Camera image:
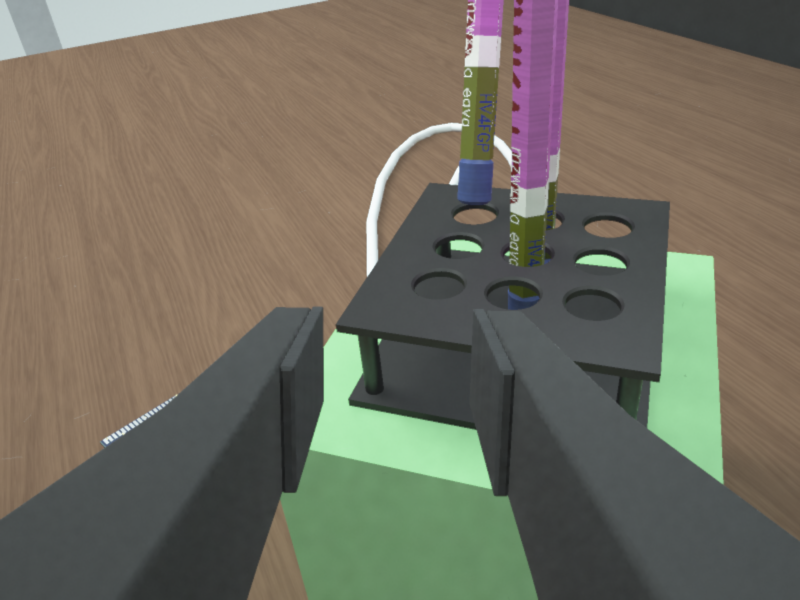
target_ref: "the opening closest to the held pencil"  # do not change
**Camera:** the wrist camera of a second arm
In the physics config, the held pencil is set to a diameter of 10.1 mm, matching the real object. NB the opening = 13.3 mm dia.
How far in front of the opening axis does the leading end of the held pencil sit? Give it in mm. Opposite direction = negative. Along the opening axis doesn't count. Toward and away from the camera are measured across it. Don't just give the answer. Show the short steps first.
Bottom at [474, 202], opening at [474, 212]
Gap along the axis ≈ 3.6 mm
Pushed straight in, it lands at [474, 213]
Its miss has a component of 0.8 px toward the viewer
Scale that way ≈ 1.59 px/mm
Offset = 0.8 / 1.59 = 0.5 mm
Answer: 0.5

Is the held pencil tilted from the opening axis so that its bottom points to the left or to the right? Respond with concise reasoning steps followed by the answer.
Bottom at [474, 202]
50 mm back along its center line: [484, 22]
If it were straight, that would be at [471, 27]
The difference has a component of 14.2 px to the right
At about 3.79 px/mm, that's 14.2 / 3.79 = 3.7 mm
Its top leans asin(3.7 / 50) = 4° that way, so its bottom points to the left
Answer: left

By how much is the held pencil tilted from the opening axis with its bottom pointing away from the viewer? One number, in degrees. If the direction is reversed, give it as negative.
-18
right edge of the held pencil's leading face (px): [487, 203]
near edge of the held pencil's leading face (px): [474, 204]
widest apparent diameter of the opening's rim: 44 px
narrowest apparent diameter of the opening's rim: 21 px
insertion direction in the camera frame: [0.08, 0.81, 0.58]
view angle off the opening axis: 62°
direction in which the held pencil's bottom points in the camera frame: [-0.02, 0.95, 0.31]
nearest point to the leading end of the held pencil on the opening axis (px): [474, 201]
